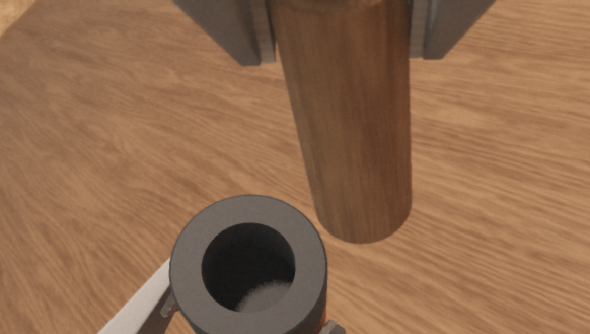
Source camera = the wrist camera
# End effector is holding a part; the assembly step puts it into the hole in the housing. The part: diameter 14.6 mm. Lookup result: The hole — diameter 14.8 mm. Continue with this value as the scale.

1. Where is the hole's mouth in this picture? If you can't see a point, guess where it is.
[248, 266]

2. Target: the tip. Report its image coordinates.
[363, 204]

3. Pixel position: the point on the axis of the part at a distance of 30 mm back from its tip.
[346, 66]

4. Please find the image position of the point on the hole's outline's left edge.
[201, 269]

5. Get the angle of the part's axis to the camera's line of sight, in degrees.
32°

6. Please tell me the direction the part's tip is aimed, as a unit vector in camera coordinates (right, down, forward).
[0.08, 0.49, 0.87]

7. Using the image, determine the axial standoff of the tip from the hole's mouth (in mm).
9 mm

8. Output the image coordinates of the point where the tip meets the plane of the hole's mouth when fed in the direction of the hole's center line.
[360, 225]

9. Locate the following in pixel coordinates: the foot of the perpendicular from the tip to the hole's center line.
[243, 248]

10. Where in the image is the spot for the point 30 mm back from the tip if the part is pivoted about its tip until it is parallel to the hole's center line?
[378, 104]

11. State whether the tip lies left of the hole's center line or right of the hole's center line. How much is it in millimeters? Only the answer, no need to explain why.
Right, 18 mm

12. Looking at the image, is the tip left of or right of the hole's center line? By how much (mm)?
Right, 18 mm

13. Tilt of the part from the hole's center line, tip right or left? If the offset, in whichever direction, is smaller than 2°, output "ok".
Right

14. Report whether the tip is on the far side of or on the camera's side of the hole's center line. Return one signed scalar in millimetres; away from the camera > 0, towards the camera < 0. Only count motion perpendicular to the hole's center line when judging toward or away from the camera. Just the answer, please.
6

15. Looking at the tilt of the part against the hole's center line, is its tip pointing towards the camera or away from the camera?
Towards

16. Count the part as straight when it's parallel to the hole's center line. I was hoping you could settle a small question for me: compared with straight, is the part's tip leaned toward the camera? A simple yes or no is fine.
Yes
